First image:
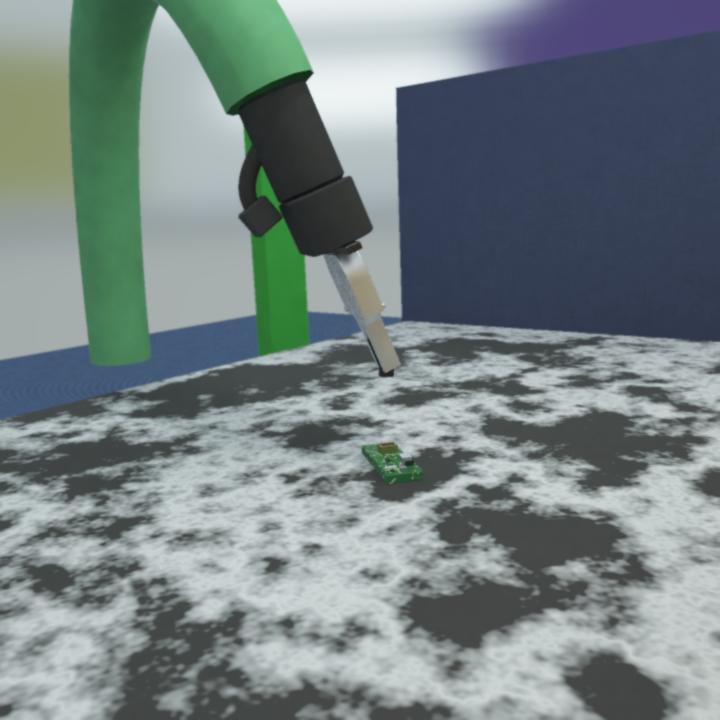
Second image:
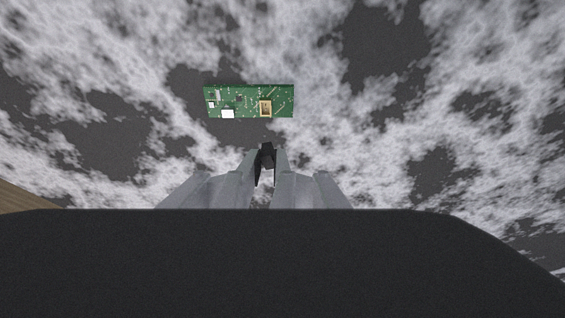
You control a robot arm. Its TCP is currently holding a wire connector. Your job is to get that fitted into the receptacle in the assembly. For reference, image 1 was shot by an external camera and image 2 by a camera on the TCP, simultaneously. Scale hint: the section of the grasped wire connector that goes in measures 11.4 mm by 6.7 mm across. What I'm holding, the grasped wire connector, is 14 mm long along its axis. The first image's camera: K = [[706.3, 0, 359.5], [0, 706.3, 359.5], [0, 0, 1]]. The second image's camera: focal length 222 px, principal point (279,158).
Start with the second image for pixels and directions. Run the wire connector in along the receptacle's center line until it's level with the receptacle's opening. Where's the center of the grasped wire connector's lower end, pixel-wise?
(271,110)
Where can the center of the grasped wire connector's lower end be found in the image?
(268,147)
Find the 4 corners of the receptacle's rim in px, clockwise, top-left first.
(261,102), (269,102), (269,114), (261,114)
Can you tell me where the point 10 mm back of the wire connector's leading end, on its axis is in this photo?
(268,158)
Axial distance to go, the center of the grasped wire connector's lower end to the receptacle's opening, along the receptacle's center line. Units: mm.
58.5 mm
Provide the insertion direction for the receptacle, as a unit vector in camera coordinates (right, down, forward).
[0.00, -0.61, 0.79]
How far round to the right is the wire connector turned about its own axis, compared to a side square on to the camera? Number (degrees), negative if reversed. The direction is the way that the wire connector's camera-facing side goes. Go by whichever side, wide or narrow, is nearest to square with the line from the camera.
-20
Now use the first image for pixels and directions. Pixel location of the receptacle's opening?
(387,444)
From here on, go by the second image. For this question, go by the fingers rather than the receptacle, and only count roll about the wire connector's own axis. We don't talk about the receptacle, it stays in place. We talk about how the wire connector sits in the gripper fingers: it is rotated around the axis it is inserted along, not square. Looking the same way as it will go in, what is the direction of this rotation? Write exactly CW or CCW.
CCW
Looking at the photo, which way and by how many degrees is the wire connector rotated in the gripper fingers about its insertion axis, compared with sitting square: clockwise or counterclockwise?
counterclockwise, 16°
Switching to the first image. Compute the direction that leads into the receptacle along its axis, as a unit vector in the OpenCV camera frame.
[0.04, 0.98, 0.20]
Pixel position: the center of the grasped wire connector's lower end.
(385,376)
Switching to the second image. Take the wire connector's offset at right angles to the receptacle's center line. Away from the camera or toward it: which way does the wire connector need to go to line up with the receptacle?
toward
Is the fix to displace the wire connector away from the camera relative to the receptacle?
No
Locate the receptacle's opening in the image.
(265,108)
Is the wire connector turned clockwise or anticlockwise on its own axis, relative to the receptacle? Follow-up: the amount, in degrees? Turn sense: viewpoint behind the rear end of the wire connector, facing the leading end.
16° anticlockwise
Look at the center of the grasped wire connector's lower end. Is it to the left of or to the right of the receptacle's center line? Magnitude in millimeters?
5.4 mm right
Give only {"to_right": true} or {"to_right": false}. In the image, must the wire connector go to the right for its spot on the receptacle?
{"to_right": false}
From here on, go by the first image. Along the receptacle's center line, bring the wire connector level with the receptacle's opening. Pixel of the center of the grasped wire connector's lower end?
(388,442)
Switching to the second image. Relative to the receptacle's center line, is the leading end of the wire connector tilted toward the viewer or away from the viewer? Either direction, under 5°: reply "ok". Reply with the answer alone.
Toward
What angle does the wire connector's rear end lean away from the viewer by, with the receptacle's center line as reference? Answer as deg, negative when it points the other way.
+9
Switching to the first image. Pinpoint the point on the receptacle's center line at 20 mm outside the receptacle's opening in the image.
(386,421)
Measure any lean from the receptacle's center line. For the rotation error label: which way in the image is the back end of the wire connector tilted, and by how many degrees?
Right, 8°
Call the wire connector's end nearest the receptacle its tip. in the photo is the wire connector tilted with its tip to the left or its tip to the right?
left
